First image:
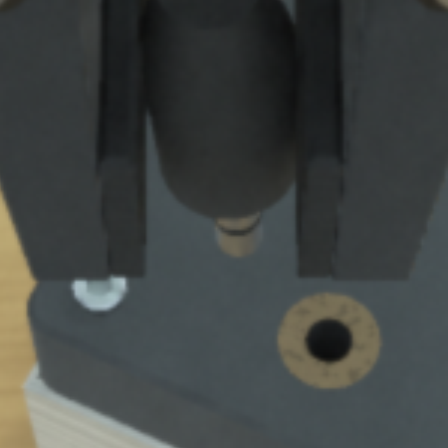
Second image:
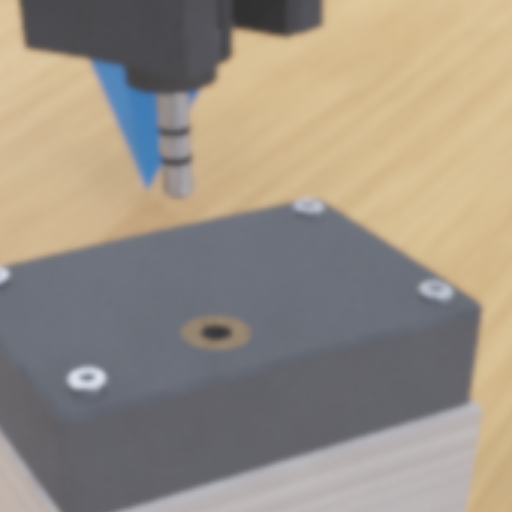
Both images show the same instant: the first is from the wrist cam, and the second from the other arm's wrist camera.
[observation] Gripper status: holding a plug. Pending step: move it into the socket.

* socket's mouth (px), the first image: (329, 340)
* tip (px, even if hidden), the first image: (240, 238)
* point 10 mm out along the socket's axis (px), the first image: (335, 294)
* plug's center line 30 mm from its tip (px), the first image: (215, 38)
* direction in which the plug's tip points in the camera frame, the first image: [0.06, 0.30, 0.95]
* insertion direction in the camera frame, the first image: [0.00, 0.30, 0.95]
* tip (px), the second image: (178, 194)
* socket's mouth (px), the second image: (216, 332)
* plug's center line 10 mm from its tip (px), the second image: (173, 112)
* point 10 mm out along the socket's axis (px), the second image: (216, 261)
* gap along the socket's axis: 21.5 mm
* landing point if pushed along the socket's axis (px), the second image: (181, 358)
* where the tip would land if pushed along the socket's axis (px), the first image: (237, 343)
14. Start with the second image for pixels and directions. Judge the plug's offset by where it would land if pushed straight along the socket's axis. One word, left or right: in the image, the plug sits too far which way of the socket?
left
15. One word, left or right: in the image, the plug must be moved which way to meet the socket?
right
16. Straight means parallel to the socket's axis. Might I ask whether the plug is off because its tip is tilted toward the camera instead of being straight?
No
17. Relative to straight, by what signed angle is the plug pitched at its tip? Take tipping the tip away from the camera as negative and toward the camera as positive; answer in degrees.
-3°
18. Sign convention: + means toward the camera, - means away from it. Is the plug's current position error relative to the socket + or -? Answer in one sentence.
The error is +.
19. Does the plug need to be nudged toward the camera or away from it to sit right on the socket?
Away from it
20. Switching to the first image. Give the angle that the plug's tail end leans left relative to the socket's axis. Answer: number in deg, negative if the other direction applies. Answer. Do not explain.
+3
